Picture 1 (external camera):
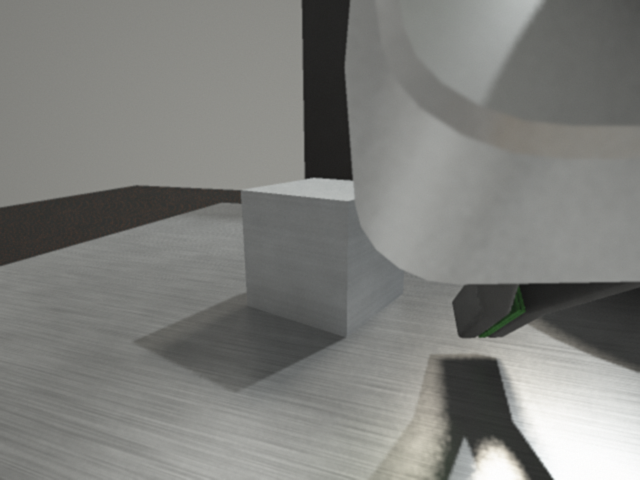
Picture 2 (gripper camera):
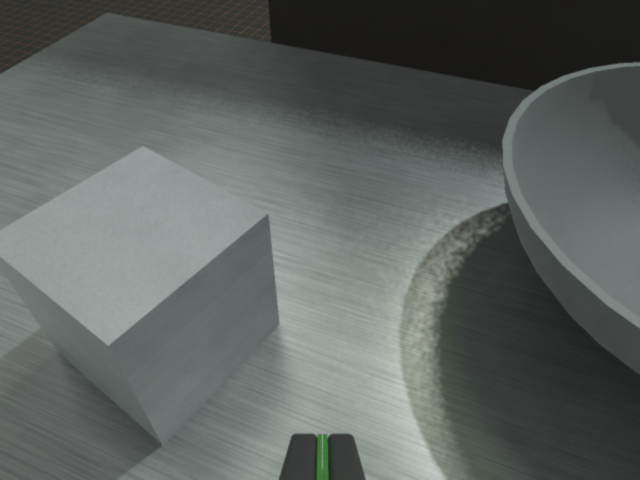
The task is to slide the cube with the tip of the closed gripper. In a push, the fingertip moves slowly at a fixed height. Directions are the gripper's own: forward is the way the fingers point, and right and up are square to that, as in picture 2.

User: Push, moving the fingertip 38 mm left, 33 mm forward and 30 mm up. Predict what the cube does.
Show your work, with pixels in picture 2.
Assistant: The push goes from [322, 460] to [208, 323].
In picture 2, it goes mostly up.
The center of mass is at [152, 288]. Projected to the push's height, it's at [163, 318].
The push's line passes right of the center of mass.
Pushing up, right of the center of mass, turns it counterclockwise.
Answer: It slides, and turns counterclockwise by about 10° (seen from above).

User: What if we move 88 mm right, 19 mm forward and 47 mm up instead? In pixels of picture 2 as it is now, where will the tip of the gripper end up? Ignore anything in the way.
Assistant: [612, 280]

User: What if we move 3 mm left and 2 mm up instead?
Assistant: [311, 453]
